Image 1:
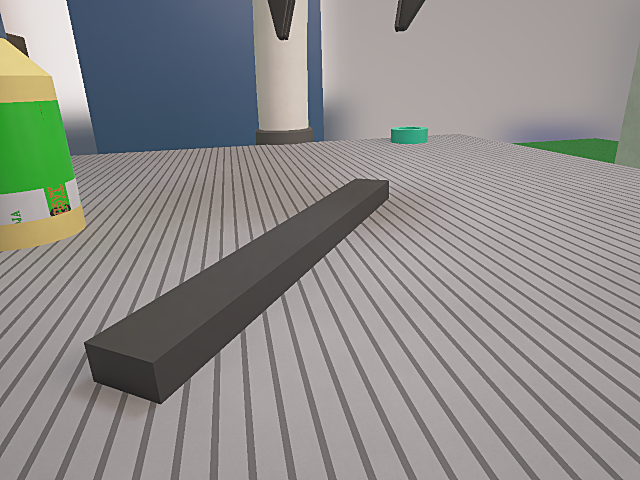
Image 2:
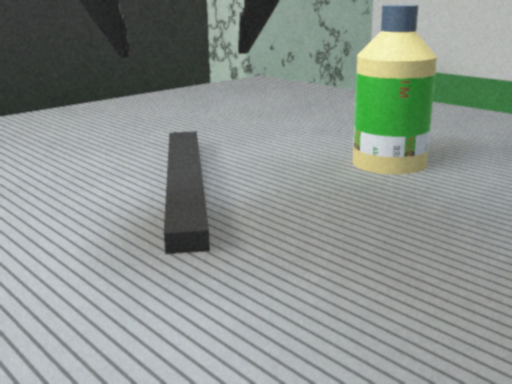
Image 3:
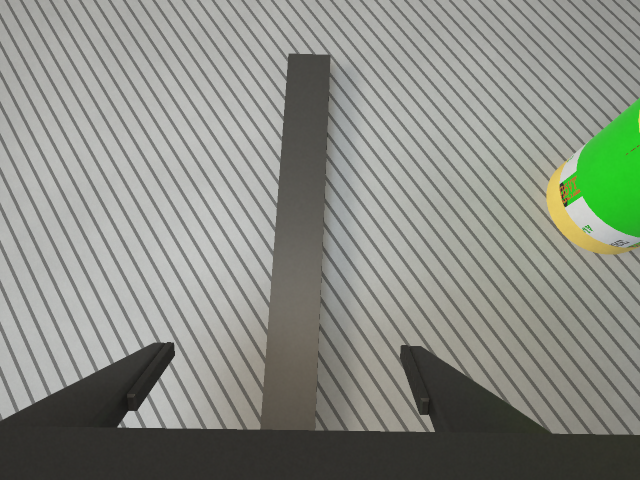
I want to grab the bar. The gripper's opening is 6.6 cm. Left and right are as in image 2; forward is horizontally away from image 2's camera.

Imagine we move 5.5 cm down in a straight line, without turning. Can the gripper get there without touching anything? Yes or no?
Yes
